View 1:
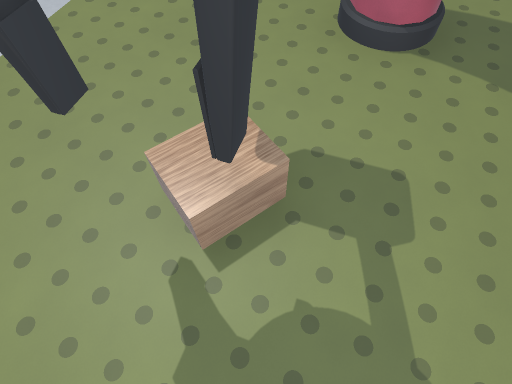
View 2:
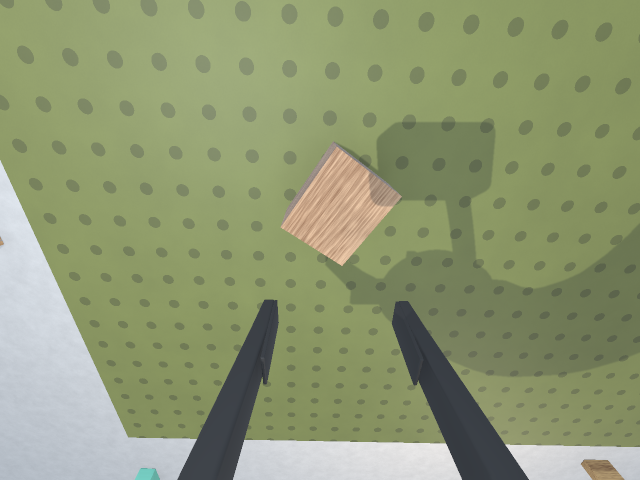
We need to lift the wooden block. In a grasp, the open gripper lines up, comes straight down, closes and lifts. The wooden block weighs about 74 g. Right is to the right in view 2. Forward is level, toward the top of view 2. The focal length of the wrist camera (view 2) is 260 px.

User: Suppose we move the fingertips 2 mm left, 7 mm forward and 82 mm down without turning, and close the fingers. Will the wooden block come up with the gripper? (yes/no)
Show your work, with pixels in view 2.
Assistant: Open fingertips: [290, 232] and [364, 233]
Their height above the table: 14 mm
Way in: clear.
The fingers overlap it by 25 mm from their tips.
They meet a corner or a slope.
That's too steep for friction to hold.
Answer: no

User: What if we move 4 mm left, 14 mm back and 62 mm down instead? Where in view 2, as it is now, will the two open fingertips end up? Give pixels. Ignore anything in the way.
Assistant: [285, 269] and [363, 270]

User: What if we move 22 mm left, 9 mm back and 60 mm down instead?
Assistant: [259, 265] and [338, 266]

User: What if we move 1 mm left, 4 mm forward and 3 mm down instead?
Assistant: [276, 300] and [391, 302]

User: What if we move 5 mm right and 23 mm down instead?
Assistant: [291, 284] and [390, 285]
